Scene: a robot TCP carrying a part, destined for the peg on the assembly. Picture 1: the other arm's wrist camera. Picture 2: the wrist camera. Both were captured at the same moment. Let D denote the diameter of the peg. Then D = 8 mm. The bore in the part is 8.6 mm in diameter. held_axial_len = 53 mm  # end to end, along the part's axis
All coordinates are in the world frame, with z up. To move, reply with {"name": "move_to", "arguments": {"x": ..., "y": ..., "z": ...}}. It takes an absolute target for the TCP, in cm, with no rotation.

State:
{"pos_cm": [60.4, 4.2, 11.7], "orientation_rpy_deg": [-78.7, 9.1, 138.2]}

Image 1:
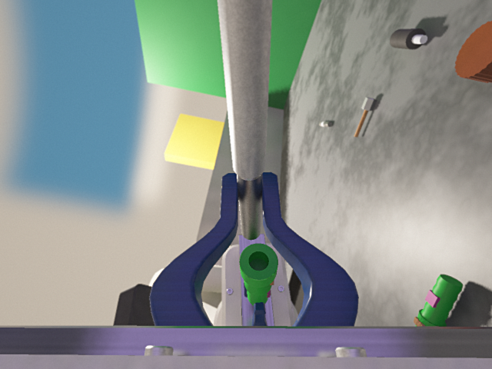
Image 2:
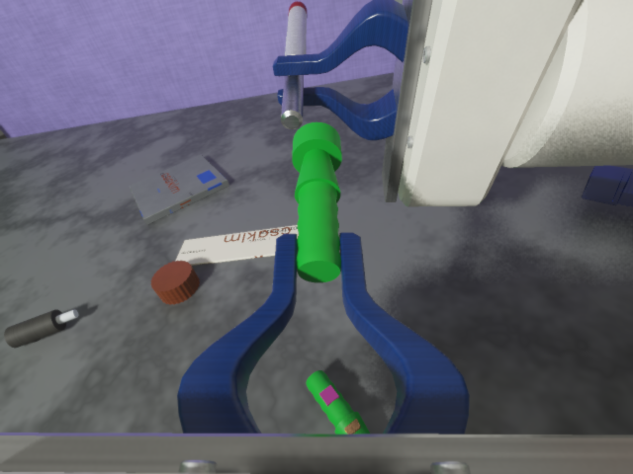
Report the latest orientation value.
[-78.7, 9.1, 138.2]
